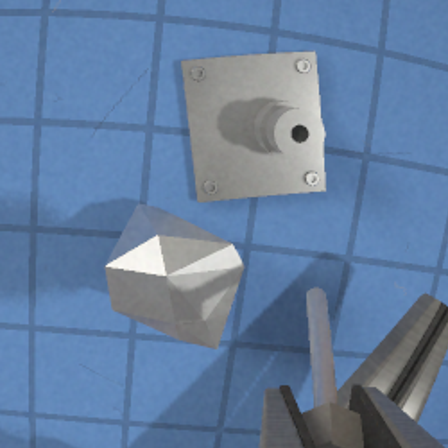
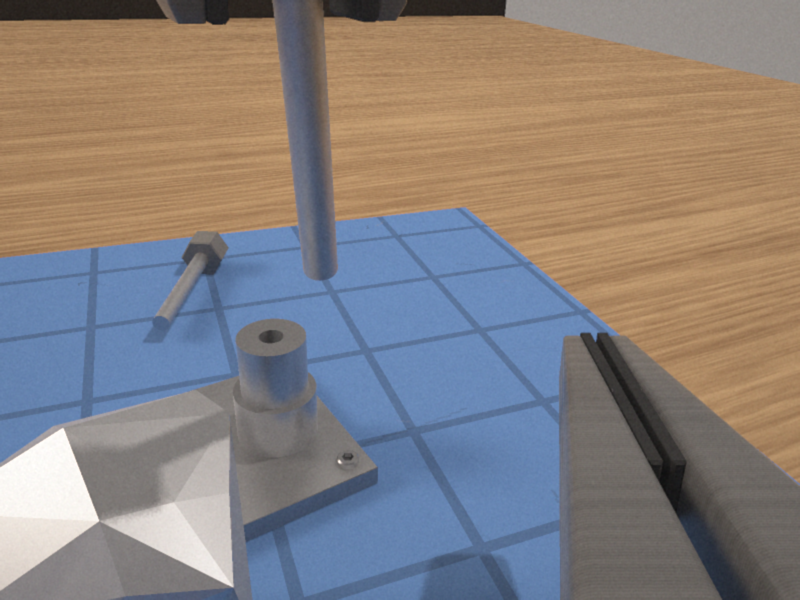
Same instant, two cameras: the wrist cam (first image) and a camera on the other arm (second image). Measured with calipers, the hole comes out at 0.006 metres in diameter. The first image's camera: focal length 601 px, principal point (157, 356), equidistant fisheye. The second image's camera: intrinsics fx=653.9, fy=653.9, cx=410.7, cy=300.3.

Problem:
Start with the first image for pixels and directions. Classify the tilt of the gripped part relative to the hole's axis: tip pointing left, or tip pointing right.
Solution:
right
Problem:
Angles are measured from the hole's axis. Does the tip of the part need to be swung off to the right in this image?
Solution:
No.
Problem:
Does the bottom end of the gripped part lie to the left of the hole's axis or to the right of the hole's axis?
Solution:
left
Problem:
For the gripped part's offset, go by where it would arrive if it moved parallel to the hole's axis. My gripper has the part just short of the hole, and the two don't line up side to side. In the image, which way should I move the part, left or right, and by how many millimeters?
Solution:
Right, 1.4 mm
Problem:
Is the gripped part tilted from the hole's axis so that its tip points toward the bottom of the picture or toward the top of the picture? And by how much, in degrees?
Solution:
17 degrees up
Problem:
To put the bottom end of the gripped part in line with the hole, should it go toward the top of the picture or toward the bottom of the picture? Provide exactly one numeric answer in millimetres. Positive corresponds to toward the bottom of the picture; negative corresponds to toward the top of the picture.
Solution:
-42.0
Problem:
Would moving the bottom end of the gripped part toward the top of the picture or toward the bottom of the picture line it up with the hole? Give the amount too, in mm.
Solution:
42.0 mm up
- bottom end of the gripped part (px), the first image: (316, 295)
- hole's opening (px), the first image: (299, 133)
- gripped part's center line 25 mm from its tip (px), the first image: (321, 355)
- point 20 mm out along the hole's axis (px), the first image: (315, 139)
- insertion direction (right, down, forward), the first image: [0.00, -0.43, 0.90]
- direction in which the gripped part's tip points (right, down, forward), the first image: [0.14, -0.67, 0.73]
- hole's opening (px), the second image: (271, 336)
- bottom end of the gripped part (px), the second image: (320, 268)
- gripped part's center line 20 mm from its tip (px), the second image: (312, 168)
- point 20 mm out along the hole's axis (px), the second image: (265, 262)
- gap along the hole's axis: 38.5 mm
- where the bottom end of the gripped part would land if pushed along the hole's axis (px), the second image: (325, 447)
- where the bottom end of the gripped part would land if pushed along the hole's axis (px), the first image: (288, 257)
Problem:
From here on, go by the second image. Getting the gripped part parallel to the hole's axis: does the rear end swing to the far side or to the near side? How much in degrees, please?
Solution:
19 degrees to the far side
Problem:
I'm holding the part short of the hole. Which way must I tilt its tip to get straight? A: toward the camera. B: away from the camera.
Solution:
A
